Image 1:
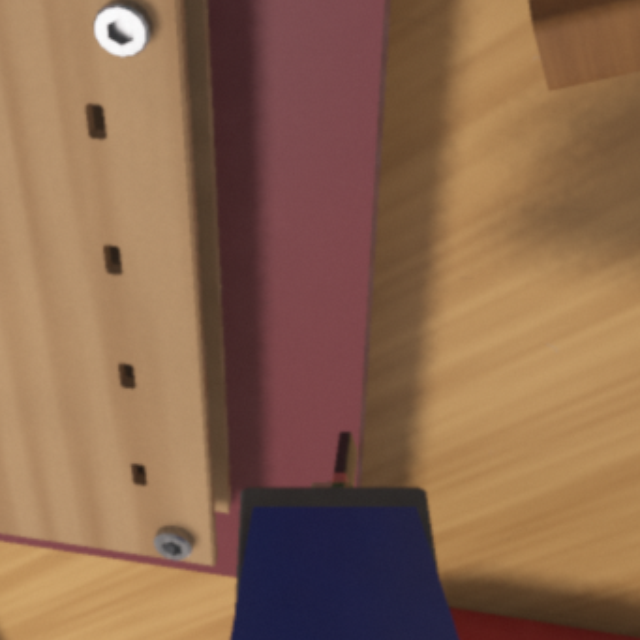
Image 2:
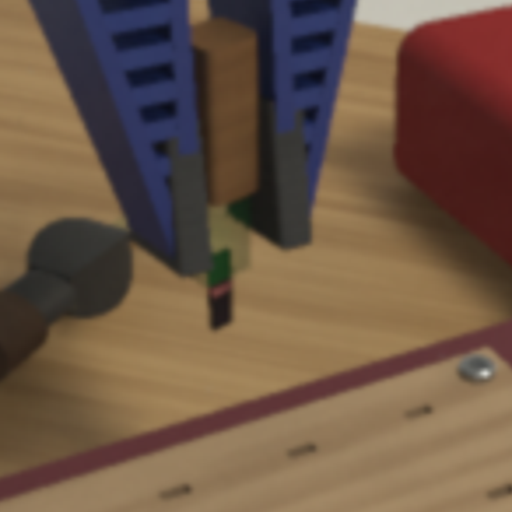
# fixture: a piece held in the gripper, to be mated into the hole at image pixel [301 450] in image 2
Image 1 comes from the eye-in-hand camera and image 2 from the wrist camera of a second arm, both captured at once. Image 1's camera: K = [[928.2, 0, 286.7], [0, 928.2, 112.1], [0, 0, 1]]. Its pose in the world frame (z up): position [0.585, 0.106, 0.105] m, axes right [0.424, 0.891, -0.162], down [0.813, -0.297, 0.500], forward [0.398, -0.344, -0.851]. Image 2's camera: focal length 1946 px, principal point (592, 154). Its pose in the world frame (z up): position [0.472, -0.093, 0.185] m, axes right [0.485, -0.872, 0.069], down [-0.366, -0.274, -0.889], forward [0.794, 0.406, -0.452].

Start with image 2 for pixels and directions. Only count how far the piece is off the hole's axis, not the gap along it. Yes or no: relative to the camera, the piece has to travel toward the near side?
Yes
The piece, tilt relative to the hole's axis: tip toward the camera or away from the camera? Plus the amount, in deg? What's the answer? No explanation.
0.0°
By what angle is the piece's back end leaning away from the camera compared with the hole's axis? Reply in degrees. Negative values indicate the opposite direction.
0.0
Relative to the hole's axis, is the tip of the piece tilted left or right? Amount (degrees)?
0.0°
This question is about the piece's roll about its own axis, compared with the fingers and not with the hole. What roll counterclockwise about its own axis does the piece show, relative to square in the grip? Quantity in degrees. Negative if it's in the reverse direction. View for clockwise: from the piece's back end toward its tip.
15.3
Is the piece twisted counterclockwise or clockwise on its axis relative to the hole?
Counterclockwise
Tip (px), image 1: (348, 442)
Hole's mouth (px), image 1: (127, 376)
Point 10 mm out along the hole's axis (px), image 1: (100, 440)
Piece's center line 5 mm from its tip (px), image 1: (344, 477)
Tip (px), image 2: (220, 325)
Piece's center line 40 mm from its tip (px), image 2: (215, 76)
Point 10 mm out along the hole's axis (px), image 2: (301, 389)
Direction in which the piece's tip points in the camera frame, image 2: [-0.07, 0.89, 0.45]
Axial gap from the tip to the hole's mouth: 4 mm
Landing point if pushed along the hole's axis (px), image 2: (221, 349)
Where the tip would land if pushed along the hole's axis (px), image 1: (352, 414)
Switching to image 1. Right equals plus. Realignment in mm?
-28 mm
